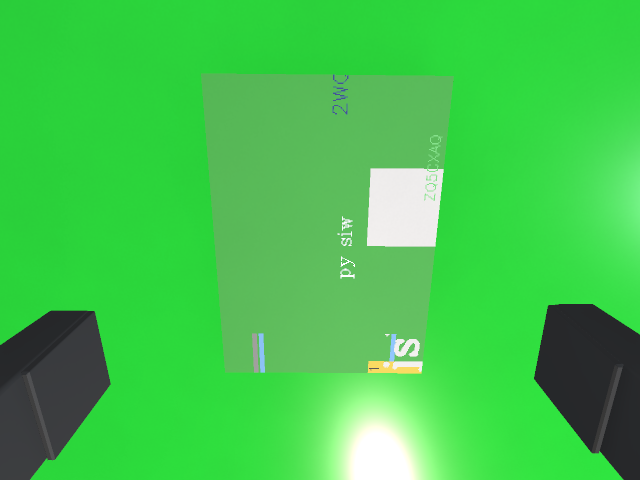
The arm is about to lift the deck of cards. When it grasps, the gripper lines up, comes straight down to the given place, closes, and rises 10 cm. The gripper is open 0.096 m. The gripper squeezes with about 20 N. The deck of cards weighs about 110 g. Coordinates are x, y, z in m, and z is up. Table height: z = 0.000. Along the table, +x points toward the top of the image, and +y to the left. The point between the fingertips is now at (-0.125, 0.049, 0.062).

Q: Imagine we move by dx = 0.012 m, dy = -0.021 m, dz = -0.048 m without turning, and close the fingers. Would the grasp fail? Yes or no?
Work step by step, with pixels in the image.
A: Open fingertips: (238, 230) and (534, 226)
Their height above the table: 0.014 m
Way in: a finger hits the deck of cards at (237, 261).
Answer: Yes

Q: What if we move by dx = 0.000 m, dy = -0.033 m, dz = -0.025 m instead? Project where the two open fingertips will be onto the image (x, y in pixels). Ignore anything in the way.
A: (268, 295) and (610, 290)

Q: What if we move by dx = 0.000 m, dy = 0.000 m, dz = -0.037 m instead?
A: (164, 278) and (477, 274)

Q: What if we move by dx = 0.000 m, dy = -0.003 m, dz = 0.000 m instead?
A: (117, 348) and (553, 342)

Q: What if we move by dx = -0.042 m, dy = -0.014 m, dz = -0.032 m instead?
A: (216, 402) and (507, 398)

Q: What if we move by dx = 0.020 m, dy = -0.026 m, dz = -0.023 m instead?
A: (234, 229) and (605, 224)
